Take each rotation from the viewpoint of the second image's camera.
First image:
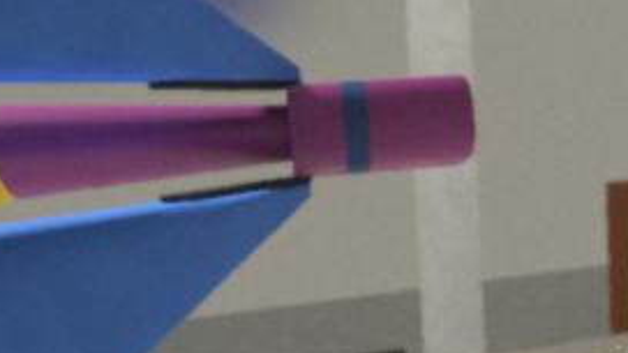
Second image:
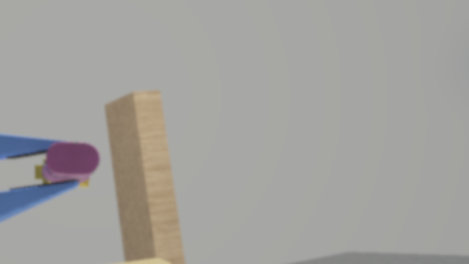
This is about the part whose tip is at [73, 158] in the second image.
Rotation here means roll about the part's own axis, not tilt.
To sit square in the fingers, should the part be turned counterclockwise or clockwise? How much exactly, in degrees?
Counterclockwise, 8 deg

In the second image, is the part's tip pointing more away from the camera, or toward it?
Toward
